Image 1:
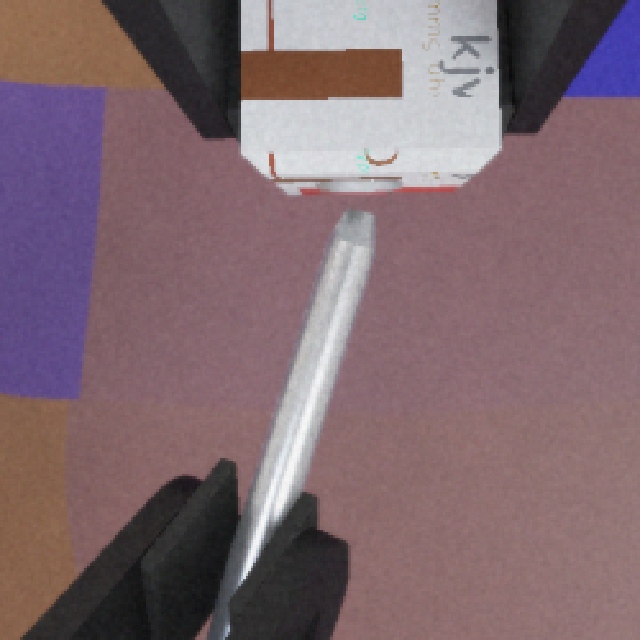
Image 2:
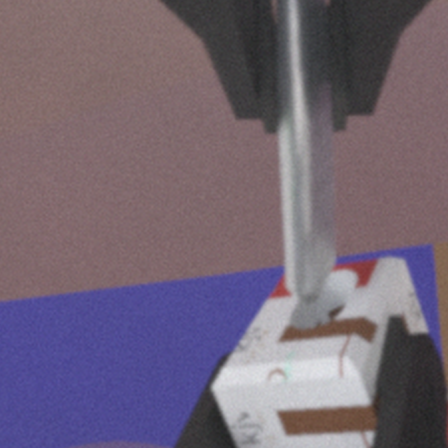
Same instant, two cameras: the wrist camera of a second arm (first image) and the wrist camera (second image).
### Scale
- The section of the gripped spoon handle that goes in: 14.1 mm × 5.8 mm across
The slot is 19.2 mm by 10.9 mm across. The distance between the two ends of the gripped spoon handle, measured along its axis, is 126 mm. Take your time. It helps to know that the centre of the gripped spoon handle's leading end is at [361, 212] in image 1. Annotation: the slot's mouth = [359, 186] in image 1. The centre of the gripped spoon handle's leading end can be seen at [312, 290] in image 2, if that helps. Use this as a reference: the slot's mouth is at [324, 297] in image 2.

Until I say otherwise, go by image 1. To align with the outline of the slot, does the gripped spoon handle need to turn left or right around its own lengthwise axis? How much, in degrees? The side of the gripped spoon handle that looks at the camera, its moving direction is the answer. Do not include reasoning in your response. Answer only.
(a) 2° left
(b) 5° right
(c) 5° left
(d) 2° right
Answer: c

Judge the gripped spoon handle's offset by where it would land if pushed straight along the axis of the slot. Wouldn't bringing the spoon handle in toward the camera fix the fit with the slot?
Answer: No

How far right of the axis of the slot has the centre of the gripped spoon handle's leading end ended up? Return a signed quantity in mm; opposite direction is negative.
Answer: 0.1

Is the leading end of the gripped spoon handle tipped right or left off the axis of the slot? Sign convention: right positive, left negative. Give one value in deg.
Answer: 18

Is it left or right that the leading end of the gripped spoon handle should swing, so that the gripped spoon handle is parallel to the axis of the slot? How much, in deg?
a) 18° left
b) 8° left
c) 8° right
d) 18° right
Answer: a

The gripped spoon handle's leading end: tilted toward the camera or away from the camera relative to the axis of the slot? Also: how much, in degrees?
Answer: 0°

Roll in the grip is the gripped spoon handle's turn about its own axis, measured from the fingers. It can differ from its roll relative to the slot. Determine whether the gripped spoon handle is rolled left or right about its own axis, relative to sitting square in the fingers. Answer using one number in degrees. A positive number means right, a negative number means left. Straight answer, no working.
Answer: 24
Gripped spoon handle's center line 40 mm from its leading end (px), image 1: [261, 534]
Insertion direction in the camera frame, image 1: [-0.02, -0.99, 0.11]
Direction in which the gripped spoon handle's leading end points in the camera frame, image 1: [0.29, -0.95, 0.12]
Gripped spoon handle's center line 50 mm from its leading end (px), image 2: [302, 20]
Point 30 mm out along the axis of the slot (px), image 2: [270, 153]
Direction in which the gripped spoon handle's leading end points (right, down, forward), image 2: [0.03, 0.93, 0.37]
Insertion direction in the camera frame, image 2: [0.32, 0.91, 0.26]
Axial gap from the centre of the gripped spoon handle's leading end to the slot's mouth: 3.6 mm
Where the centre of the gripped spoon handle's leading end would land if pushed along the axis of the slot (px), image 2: [318, 307]
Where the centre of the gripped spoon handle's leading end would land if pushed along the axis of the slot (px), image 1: [360, 184]
